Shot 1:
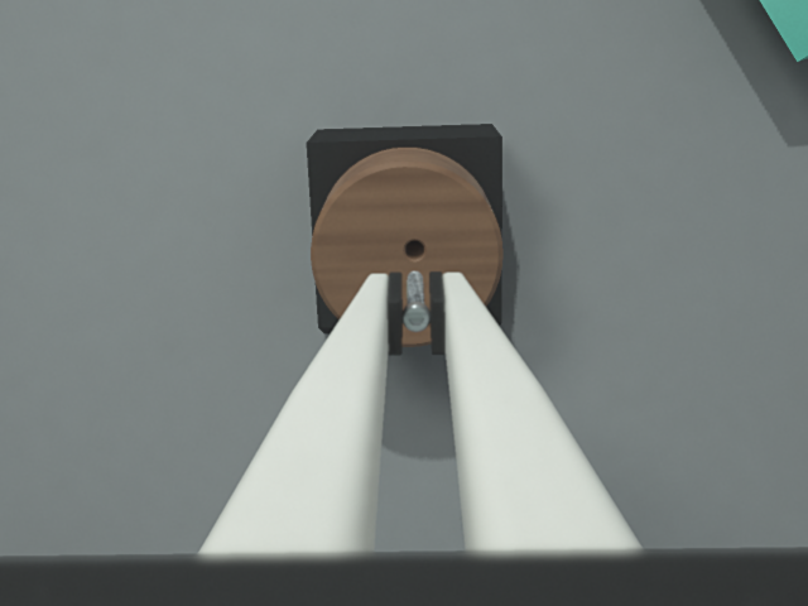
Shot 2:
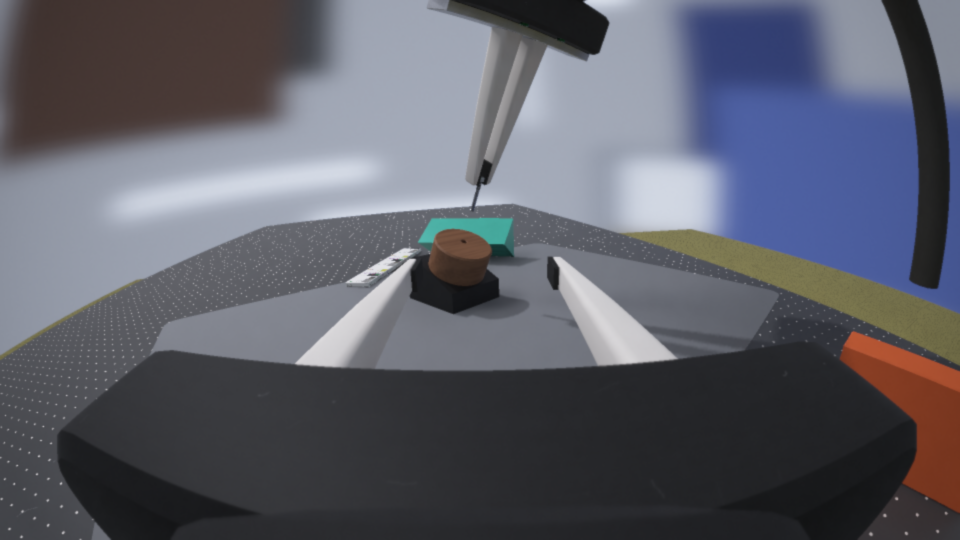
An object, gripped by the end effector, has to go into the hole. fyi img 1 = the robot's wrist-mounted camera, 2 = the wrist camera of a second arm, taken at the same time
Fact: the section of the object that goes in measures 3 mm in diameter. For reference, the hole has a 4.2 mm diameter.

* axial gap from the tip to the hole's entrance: 0.0242 m
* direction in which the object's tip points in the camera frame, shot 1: [0.00, -0.29, 0.96]
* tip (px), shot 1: [415, 278]
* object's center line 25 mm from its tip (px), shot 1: [416, 319]
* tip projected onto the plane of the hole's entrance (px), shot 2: [463, 240]
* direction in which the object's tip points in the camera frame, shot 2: [-0.25, 0.81, 0.53]
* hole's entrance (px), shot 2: [464, 241]
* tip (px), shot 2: [471, 210]
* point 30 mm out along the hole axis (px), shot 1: [415, 290]
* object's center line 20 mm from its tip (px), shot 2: [479, 184]
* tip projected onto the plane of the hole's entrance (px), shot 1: [414, 247]
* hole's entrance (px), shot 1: [414, 250]
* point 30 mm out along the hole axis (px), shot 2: [474, 203]
